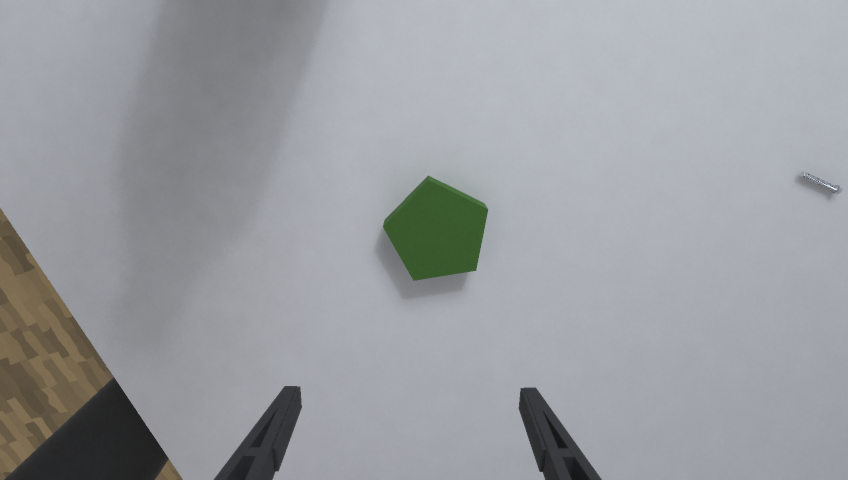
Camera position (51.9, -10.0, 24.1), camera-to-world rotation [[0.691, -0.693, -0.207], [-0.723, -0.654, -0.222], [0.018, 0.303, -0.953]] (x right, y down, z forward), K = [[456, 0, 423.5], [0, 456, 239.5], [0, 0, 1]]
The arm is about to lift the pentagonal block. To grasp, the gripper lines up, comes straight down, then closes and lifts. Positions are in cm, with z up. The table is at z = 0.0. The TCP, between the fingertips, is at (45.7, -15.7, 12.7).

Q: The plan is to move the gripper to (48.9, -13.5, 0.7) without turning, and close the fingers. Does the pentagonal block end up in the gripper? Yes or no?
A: No

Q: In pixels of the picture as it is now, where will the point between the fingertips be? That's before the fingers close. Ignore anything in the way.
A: (425, 188)

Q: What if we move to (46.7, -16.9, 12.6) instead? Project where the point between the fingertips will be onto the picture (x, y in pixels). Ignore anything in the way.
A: (461, 399)

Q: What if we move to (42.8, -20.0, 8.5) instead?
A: (437, 435)

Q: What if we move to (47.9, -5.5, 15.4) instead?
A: (75, 81)

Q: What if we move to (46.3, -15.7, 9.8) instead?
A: (422, 334)

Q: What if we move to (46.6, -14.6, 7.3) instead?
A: (407, 279)

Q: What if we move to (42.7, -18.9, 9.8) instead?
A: (418, 445)

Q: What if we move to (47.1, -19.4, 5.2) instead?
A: (490, 321)

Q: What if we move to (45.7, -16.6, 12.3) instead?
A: (432, 405)
